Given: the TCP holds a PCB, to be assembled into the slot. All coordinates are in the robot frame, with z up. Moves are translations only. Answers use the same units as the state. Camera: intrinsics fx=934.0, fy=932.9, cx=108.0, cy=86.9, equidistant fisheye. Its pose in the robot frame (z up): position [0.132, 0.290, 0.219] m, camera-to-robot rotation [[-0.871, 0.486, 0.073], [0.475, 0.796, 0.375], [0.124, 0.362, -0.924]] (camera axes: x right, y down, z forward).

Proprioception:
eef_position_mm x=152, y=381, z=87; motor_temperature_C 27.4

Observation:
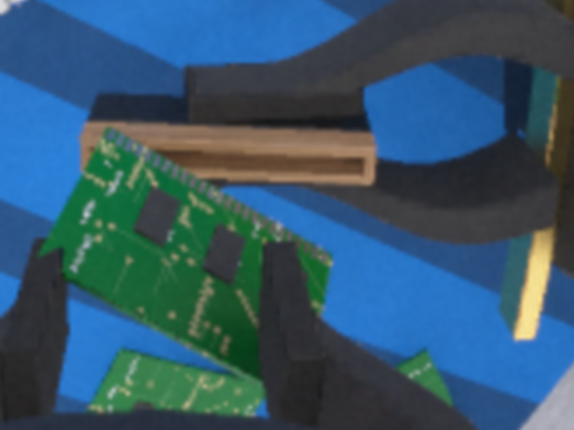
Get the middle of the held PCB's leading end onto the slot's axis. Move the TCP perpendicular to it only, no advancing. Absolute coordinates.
x=149, y=376, z=87
